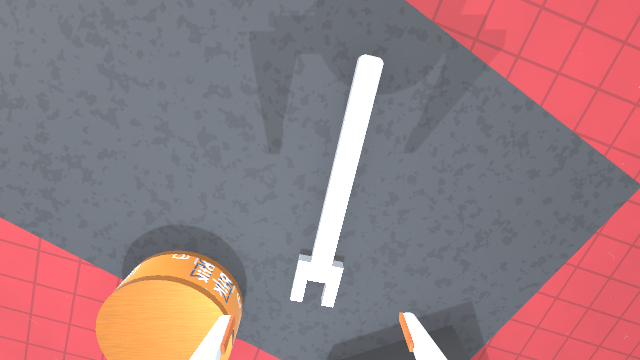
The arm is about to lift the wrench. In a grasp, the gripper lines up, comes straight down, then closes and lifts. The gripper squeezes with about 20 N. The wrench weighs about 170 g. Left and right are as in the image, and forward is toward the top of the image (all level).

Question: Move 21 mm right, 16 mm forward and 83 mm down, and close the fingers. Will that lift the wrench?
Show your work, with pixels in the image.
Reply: Open fingertips: (293, 210) and (403, 209)
Their height above the table: 5 mm
Way in: clear.
The fingers overlap it by 3 mm from their tips.
Width at the pads: 14 mm
Once gripped, the pads press on it about 10° from head-on.
Weight: about 170 g
Center of mass: (335, 202), 5 mm horizontally from the middle of where it's gripped
The pads can hold that.
Answer: Yes.
